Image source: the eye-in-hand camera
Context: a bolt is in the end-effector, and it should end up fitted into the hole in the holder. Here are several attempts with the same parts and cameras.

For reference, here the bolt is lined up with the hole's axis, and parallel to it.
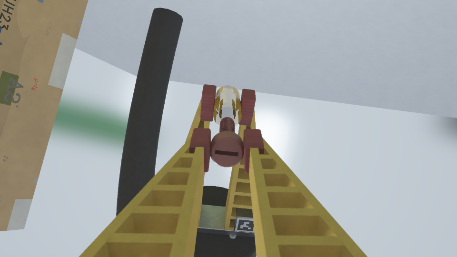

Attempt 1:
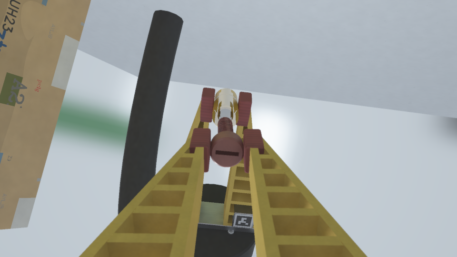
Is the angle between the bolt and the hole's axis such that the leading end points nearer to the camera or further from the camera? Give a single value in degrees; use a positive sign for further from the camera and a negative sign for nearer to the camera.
0

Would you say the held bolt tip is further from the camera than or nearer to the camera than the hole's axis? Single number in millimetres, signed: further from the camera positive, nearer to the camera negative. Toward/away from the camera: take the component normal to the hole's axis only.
-5.5

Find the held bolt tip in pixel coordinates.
(225, 123)

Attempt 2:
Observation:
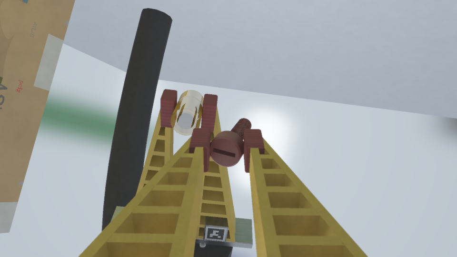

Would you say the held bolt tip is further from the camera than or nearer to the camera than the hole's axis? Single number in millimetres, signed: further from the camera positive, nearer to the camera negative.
-3.8

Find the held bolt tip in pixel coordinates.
(244, 124)

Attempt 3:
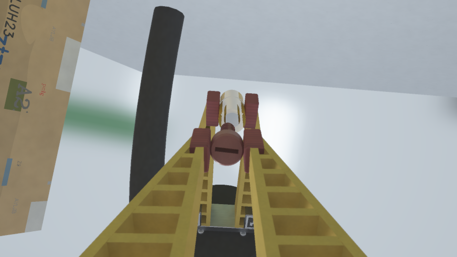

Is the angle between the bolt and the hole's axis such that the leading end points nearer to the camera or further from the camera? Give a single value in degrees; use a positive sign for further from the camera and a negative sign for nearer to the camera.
10

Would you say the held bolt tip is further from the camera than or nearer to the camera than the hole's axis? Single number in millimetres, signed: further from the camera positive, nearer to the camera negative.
-2.7

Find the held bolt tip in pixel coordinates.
(227, 129)

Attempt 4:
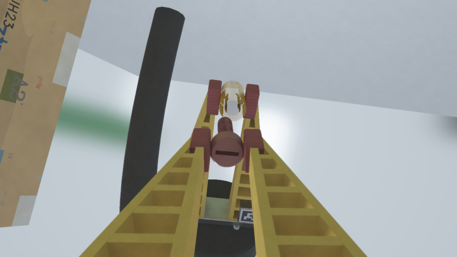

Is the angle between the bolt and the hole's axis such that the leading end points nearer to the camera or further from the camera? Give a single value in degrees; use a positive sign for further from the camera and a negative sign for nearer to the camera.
0

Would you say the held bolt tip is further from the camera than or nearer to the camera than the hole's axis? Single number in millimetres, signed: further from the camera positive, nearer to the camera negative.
0.2

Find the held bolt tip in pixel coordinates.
(224, 123)

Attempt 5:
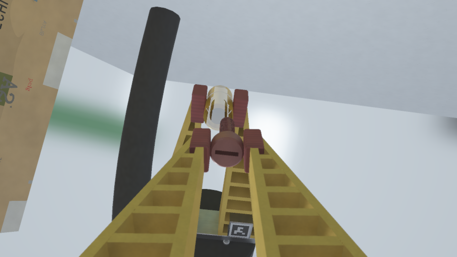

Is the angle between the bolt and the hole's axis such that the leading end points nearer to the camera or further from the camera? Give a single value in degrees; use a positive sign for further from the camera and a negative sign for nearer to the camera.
0

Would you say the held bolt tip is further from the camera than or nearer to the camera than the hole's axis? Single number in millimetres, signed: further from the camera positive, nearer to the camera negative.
2.3

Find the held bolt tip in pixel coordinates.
(227, 123)
